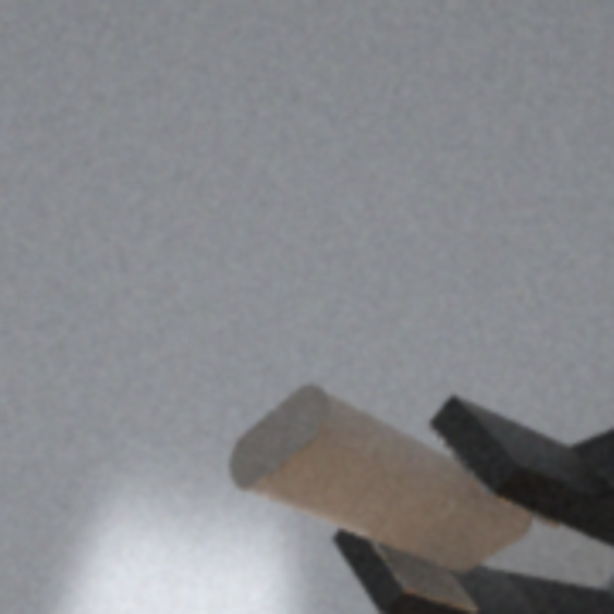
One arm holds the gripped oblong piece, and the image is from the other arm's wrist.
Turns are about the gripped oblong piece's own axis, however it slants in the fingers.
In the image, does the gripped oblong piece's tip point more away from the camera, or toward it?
Toward
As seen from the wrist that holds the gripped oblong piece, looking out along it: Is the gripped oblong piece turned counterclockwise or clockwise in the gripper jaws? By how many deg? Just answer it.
Counterclockwise, 15°
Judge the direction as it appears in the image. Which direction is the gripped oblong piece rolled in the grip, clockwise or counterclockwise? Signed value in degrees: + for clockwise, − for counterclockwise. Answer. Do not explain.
15
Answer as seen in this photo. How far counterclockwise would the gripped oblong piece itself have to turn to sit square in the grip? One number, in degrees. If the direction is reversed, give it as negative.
15
